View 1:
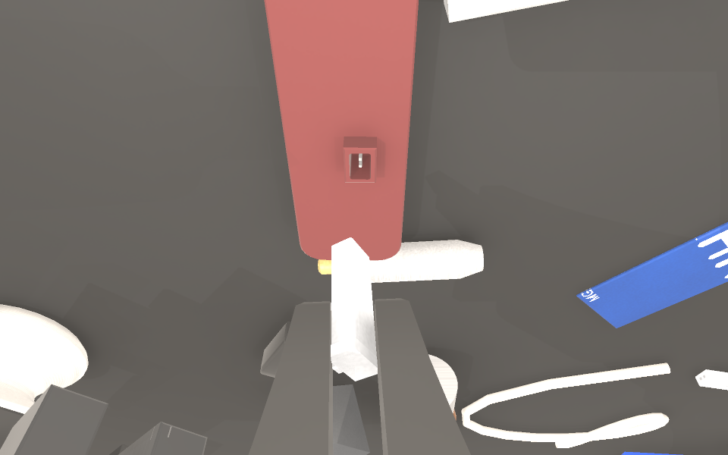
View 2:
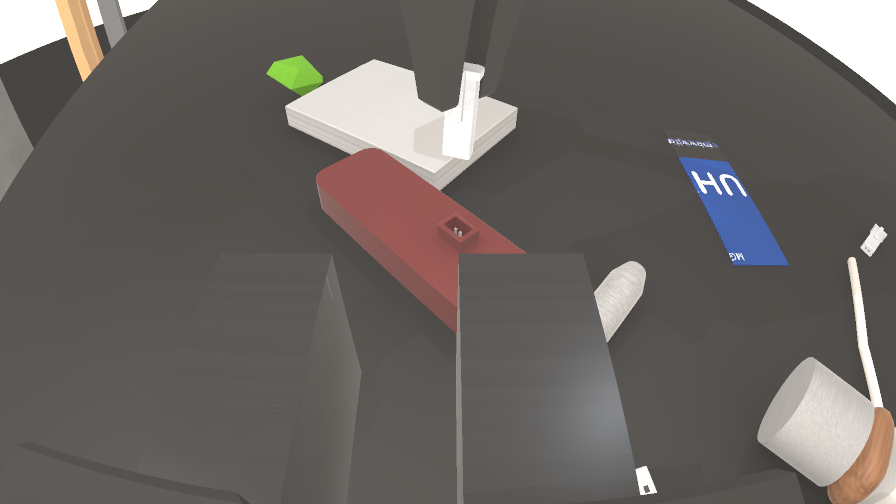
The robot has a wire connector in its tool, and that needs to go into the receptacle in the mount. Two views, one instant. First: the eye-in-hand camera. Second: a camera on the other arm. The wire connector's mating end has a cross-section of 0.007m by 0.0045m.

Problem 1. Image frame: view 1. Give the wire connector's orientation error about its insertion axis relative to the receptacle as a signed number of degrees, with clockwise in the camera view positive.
-30.0°
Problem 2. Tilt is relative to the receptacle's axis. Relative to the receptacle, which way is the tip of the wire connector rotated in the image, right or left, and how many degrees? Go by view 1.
Left, 3.6 degrees
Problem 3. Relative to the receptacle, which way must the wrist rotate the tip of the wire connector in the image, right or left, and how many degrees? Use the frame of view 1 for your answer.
Right, 3.6 degrees
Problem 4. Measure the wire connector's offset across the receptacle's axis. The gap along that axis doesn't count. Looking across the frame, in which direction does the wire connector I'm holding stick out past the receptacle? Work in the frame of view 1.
To the left.
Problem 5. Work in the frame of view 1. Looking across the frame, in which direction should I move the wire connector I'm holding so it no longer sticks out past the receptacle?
To the right.
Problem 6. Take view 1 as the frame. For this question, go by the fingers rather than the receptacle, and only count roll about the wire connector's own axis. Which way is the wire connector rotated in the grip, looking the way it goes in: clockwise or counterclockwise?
counterclockwise
